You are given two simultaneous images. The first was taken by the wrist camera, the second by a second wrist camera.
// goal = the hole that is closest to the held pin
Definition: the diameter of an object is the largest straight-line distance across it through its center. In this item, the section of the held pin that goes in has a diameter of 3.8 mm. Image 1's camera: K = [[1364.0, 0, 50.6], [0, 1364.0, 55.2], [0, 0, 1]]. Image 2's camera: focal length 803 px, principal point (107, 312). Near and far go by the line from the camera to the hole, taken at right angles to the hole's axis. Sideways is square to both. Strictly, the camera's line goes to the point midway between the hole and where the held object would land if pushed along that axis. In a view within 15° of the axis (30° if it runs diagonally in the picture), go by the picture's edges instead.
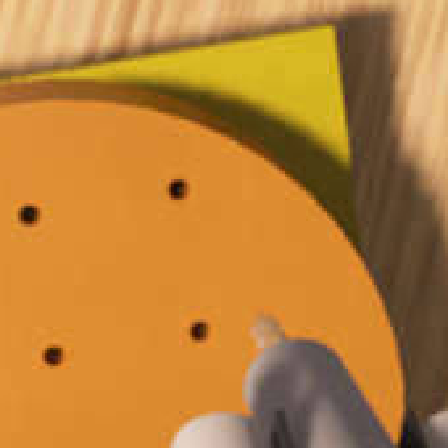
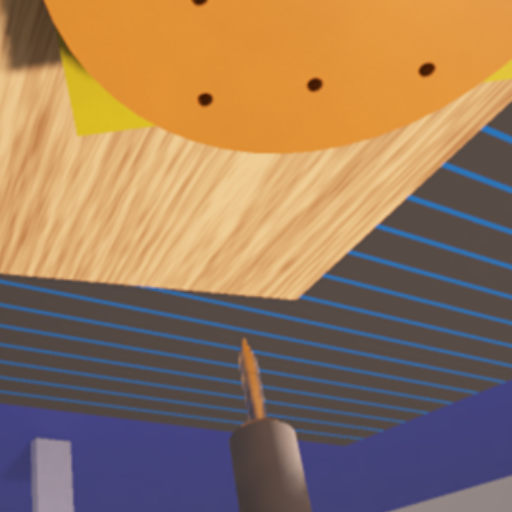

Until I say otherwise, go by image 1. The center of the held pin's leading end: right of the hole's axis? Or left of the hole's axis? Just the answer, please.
right
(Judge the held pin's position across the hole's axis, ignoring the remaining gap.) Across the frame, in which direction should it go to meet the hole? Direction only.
left
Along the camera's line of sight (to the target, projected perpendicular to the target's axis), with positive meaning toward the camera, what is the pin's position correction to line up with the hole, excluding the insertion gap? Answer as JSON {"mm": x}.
{"mm": -4.7}
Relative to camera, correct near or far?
Far
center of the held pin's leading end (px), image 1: (257, 313)
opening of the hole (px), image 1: (179, 190)
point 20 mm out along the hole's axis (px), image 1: (193, 219)
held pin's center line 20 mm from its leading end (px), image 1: (288, 371)
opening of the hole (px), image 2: (204, 100)
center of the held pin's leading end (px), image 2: (243, 340)
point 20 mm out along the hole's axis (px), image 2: (213, 144)
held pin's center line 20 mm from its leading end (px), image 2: (258, 418)
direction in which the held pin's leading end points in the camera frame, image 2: [-0.03, -0.75, 0.66]
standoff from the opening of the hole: 81.5 mm
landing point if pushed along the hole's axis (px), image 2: (202, 116)
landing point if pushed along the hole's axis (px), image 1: (179, 164)
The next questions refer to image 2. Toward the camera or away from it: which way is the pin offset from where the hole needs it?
Away
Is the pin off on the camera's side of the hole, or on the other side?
the other side
